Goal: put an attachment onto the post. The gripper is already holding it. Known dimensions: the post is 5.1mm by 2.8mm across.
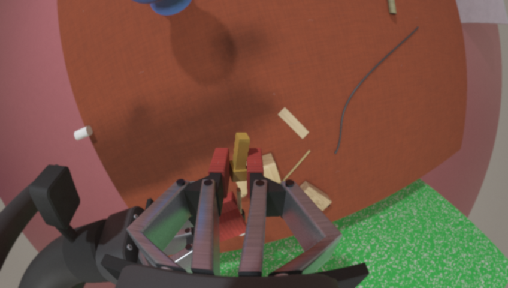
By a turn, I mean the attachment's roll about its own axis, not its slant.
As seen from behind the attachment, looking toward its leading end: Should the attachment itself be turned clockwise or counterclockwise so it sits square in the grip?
Clockwise
